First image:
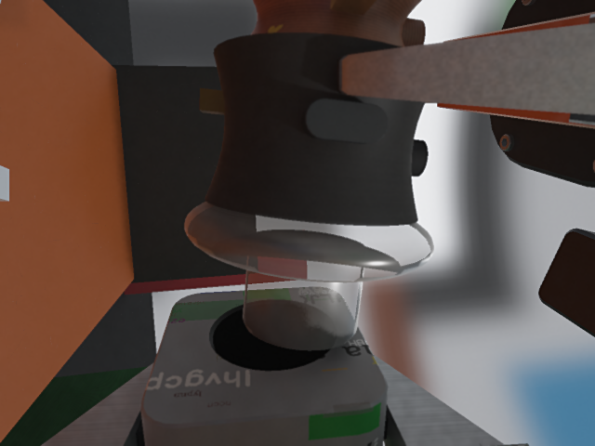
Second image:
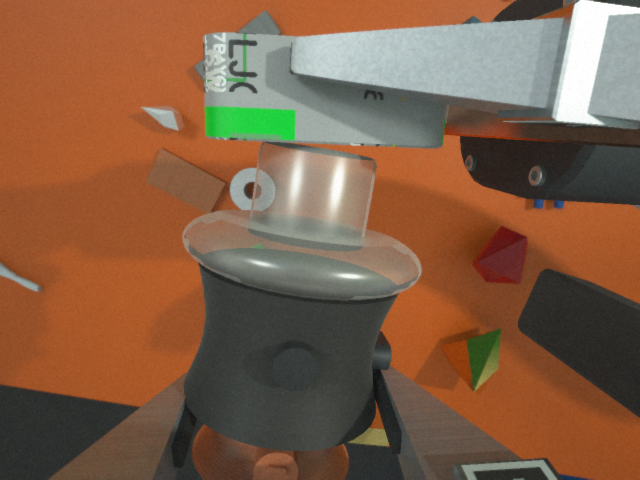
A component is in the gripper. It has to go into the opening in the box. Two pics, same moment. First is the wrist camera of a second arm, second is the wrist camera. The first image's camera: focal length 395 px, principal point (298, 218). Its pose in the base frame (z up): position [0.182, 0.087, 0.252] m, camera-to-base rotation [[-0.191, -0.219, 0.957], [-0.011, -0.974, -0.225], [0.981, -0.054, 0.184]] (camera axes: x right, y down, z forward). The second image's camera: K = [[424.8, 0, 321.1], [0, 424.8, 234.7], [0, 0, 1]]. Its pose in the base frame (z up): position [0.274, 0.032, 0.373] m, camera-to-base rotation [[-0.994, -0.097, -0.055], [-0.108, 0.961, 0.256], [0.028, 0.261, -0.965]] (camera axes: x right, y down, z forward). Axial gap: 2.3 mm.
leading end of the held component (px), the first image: (299, 324)
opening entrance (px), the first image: (273, 329)
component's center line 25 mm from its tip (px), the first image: (309, 226)
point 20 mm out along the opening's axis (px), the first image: (273, 256)
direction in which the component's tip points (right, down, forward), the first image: [-0.09, 0.98, 0.15]
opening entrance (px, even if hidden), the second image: (310, 139)
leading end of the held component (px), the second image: (319, 151)
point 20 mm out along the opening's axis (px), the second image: (307, 217)
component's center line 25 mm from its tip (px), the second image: (303, 251)
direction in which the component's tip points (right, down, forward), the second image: [0.16, -0.98, -0.14]
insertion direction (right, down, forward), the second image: [0.04, -0.97, -0.25]
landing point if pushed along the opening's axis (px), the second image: (319, 141)
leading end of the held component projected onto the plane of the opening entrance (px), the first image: (299, 332)

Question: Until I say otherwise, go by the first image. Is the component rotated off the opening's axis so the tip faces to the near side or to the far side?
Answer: near side

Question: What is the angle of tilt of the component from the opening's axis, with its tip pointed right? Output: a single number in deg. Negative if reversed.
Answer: -5

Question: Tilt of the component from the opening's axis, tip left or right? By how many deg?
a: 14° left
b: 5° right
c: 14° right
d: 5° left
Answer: d

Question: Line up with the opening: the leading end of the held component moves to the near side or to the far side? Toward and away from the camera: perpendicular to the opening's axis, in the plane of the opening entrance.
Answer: far side

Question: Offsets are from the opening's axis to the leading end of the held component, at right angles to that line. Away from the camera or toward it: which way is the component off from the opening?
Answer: toward
